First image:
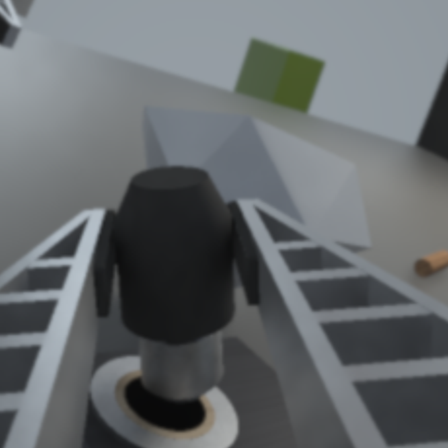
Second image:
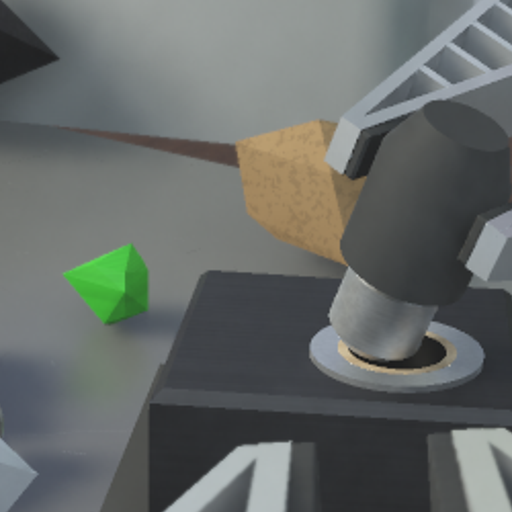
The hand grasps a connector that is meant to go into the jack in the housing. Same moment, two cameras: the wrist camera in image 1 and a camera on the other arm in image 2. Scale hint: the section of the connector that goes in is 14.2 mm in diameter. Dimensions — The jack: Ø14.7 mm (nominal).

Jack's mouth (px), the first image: (165, 402)
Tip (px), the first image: (182, 383)
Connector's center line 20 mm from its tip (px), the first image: (176, 278)
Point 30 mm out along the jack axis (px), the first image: (220, 241)
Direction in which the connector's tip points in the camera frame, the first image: [0.05, 0.97, 0.23]
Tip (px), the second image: (369, 339)
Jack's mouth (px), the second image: (397, 349)
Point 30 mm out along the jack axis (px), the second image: (410, 155)
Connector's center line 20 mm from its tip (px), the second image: (418, 230)
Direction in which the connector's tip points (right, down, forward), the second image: [-0.37, 0.79, 0.49]
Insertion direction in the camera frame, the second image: [-0.07, 0.94, 0.35]
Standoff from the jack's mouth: 1.9 mm
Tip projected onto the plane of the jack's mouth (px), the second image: (368, 351)
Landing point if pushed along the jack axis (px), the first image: (179, 393)
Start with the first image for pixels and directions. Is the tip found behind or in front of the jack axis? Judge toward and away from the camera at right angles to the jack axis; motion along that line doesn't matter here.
Behind
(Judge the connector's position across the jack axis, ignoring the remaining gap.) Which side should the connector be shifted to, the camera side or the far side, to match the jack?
The camera side, 4.0 mm.
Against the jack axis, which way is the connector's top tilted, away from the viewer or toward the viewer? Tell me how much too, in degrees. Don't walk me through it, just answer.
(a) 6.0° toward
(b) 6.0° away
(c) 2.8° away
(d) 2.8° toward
a
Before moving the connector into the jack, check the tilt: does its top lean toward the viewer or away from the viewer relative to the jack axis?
Toward
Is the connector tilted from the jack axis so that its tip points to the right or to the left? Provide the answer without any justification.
Right
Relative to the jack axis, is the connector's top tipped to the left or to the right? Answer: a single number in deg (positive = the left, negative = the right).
19.9
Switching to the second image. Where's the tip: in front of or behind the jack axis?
In front
